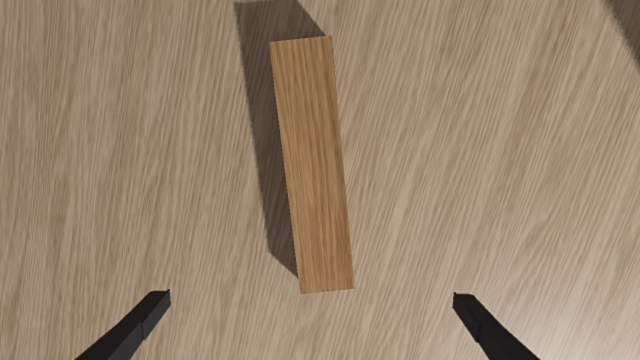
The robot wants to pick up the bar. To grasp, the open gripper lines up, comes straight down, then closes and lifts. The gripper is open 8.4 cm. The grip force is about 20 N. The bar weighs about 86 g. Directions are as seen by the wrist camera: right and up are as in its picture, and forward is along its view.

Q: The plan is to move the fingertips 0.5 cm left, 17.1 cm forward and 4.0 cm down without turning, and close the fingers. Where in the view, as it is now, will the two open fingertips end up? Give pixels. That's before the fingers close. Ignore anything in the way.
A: (255, 277) and (364, 278)

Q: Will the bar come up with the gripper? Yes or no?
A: Yes
